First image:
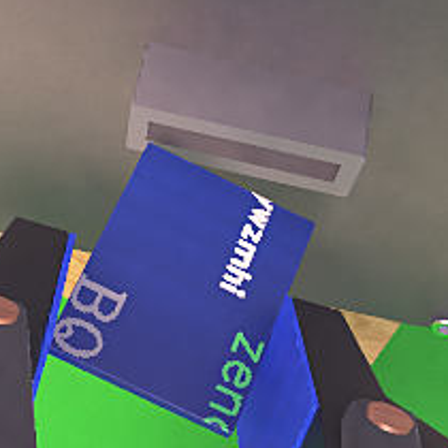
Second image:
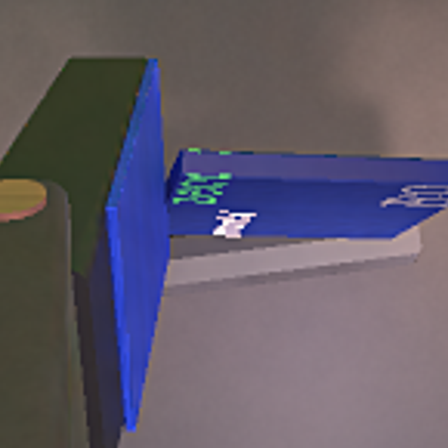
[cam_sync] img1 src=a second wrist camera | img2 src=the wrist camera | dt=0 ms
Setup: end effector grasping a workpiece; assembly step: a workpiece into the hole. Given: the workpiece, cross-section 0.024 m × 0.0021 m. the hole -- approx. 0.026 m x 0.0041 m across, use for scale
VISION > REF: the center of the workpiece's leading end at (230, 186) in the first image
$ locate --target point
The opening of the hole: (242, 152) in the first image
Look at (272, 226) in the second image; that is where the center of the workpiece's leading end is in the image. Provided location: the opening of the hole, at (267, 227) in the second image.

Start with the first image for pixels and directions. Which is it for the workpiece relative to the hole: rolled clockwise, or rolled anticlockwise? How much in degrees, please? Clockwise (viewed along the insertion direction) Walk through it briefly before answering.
Across its leading end, its midline runs from (147, 145) to (313, 226)
Matched to the hole, that would run from (145, 152) to (316, 220)
So it's rolled about 8° clockwise
Answer: 8° clockwise

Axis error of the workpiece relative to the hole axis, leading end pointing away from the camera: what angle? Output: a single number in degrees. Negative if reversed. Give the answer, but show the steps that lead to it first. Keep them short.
If it were straight, the workpiece would be seen about 54° from end-on
It's seen about 54° from end-on
Its rear end leans 54 - 54 = 0°
Answer: 0

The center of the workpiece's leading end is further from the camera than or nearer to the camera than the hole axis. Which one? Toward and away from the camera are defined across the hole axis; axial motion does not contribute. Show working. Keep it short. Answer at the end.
Leading end at (230, 186), hole at (242, 152)
Gap along the axis ≈ 6.3 mm
Pushed straight in, it lands at (238, 147)
Its miss has a component of 3.8 px nearer to the camera
Scale that way ≈ 4.72 px/mm
Offset = 3.8 / 4.72 = 0.8 mm
Answer: nearer

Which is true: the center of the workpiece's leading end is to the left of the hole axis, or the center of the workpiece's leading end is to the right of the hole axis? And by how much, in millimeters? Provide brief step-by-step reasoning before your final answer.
Leading end at (230, 186), hole at (242, 152)
Gap along the axis ≈ 6.3 mm
Pushed straight in, it lands at (238, 147)
Its miss has a component of 5.1 px to the left
Scale that way ≈ 7.52 px/mm
Offset = 5.1 / 7.52 = 0.7 mm
Answer: 0.7 mm left

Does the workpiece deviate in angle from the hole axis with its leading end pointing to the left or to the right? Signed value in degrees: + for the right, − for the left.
11

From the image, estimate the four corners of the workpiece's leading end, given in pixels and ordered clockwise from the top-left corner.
(149, 140), (316, 222), (310, 230), (145, 150)

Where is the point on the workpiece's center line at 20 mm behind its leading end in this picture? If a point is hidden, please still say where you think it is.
(174, 309)

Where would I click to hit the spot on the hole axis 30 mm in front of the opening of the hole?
(203, 350)

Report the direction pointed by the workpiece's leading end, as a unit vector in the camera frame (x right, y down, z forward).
[0.36, -0.83, 0.43]

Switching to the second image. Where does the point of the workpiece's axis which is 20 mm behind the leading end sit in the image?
(307, 193)

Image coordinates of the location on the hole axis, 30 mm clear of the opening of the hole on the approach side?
(252, 181)

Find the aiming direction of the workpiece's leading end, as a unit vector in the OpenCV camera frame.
[-0.19, 0.16, 0.97]

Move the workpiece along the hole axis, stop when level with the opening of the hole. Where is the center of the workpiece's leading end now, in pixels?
(274, 234)
